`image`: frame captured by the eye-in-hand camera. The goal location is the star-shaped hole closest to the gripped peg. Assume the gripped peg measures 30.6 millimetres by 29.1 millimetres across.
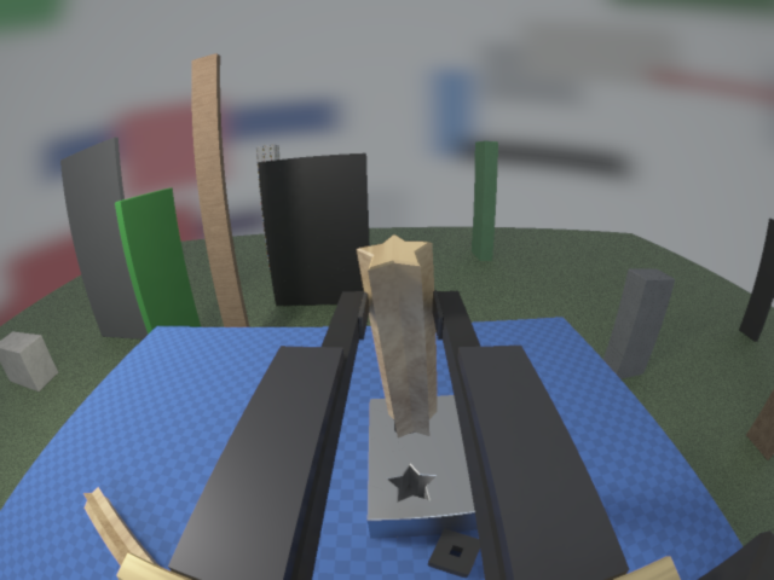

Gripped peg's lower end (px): (413, 420)
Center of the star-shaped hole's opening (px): (411, 483)
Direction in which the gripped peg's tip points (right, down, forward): [0.12, 0.83, 0.55]
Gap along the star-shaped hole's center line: 79.9 mm
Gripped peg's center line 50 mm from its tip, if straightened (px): (415, 355)
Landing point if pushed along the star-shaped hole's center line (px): (410, 488)

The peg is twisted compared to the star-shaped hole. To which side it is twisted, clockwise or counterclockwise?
Clockwise

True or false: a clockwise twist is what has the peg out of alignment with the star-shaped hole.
True

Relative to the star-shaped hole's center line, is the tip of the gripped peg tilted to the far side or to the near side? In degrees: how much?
Far side, 11 degrees

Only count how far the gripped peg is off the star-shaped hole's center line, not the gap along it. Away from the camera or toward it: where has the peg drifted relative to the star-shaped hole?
Toward it

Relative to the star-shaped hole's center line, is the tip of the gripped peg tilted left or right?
Right

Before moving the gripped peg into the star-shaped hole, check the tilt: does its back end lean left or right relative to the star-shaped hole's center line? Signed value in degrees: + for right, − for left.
-4

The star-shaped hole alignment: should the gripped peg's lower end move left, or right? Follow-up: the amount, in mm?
Right, 1.2 mm
